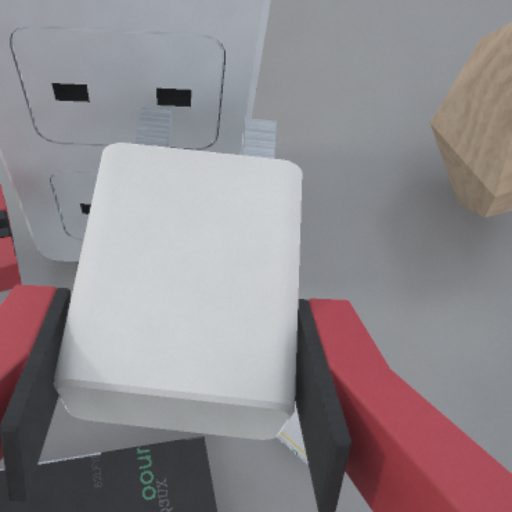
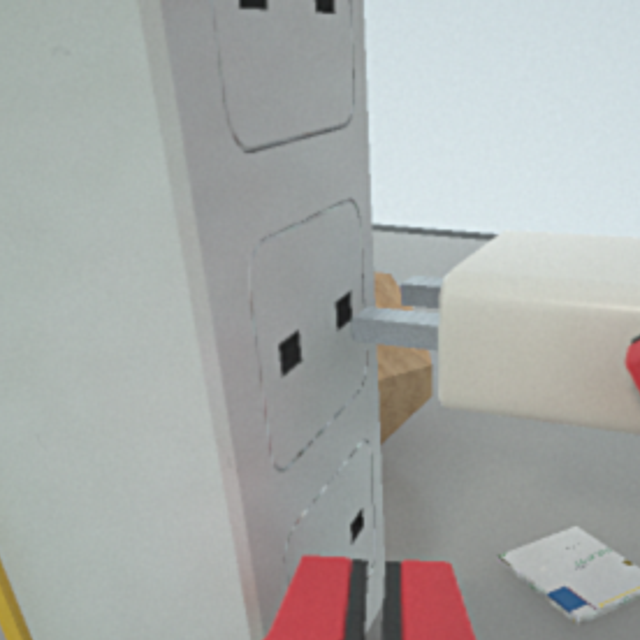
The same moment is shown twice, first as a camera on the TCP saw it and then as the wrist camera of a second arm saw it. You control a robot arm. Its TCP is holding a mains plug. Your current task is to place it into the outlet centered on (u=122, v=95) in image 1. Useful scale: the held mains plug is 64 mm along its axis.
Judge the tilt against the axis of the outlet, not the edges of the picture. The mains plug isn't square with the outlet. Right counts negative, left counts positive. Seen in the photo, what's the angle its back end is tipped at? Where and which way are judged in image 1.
4°
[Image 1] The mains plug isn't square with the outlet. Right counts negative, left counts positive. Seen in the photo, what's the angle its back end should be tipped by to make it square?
-4°
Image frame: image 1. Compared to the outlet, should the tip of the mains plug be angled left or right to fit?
Left.
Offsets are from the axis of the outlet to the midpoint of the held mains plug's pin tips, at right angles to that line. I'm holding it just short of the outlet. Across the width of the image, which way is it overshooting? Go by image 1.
To the right.
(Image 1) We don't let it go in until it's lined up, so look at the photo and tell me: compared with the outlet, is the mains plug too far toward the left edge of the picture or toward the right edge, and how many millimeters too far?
Toward the right edge, 18.6 mm
